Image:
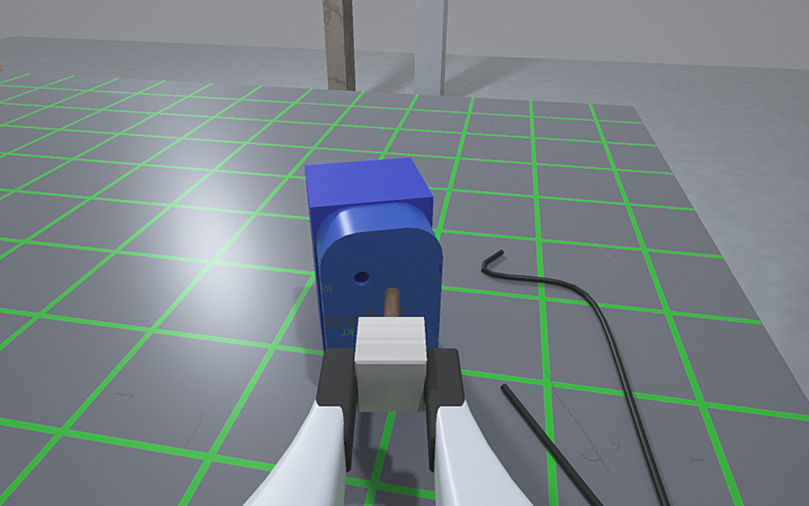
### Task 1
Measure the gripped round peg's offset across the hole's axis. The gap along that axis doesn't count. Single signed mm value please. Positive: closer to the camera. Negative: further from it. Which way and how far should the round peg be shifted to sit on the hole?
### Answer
-2.9
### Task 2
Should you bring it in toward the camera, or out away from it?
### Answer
Out away from it
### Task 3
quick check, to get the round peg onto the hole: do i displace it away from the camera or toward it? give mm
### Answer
away from the camera, 2.9 mm
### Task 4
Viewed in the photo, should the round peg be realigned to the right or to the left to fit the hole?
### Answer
Left
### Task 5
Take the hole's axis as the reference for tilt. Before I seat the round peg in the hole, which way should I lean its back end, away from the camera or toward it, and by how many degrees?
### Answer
Away from the camera, by 3.2 degrees.
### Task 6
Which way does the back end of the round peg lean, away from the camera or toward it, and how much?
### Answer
Toward the camera, 3.2 degrees.
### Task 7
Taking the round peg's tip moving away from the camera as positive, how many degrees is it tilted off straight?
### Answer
3.2°
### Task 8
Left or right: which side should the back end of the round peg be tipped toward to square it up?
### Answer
Right
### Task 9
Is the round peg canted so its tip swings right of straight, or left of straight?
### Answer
Right
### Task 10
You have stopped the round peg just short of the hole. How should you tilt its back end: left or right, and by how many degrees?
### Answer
Right, 10.8°
